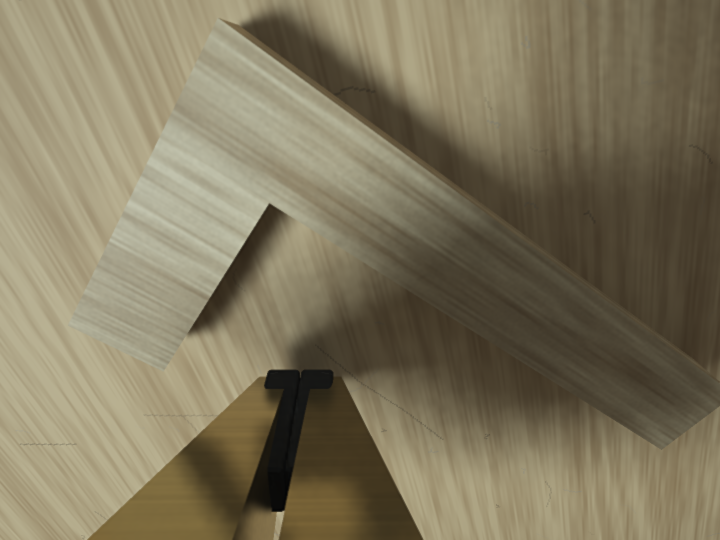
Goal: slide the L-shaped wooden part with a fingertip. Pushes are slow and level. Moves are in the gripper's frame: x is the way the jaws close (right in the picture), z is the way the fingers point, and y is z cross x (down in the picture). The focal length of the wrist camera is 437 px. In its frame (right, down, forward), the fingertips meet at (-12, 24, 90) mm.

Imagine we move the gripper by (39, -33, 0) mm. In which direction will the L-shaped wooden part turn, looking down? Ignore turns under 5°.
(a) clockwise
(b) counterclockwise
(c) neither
b
